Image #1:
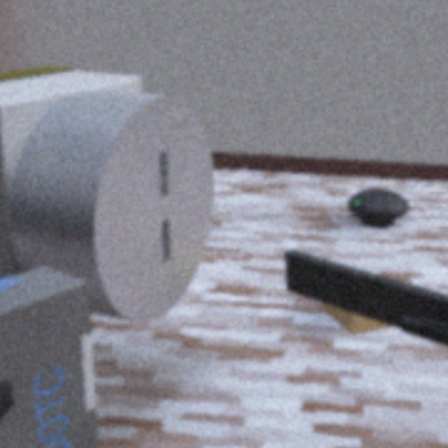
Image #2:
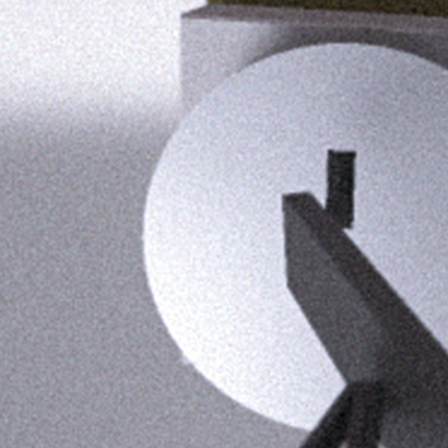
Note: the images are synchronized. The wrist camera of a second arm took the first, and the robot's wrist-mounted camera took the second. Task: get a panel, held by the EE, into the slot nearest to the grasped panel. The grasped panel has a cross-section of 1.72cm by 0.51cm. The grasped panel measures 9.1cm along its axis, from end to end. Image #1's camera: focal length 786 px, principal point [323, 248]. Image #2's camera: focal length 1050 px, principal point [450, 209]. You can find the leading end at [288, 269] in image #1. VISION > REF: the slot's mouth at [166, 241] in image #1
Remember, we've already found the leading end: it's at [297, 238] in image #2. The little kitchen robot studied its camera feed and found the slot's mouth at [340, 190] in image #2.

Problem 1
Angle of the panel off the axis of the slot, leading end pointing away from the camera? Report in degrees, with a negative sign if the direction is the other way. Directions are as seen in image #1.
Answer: 19
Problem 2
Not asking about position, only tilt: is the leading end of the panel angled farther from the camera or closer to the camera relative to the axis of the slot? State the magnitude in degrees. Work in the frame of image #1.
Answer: 19° farther
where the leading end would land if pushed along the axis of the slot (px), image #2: [329, 167]
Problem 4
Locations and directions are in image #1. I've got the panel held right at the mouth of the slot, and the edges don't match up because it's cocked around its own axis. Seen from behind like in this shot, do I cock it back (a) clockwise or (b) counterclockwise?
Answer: a
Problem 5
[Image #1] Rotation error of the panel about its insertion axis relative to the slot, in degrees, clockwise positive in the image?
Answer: -4
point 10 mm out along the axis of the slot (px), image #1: [186, 244]
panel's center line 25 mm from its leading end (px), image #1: [335, 284]
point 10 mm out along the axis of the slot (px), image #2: [336, 201]
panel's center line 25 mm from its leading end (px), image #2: [333, 287]
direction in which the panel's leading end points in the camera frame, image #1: [-0.77, -0.22, 0.60]
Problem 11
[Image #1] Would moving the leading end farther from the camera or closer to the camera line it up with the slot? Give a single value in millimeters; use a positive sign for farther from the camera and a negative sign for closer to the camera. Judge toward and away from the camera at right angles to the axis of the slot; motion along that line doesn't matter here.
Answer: -4.5
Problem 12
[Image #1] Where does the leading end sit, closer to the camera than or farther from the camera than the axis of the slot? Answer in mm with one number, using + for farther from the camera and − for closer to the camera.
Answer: 4.5
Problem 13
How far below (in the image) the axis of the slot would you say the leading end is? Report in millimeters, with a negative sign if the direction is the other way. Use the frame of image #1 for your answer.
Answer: 3.7
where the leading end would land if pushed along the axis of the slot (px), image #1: [169, 250]
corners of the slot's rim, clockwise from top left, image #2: [327, 149], [356, 151], [353, 229], [324, 228]
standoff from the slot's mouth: 56.1 mm
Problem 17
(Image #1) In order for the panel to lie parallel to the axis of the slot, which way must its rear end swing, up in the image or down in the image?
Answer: up
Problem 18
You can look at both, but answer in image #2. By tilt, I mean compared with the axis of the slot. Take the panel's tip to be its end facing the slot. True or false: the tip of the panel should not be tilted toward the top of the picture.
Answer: True
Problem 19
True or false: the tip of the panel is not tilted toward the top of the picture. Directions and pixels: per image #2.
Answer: False
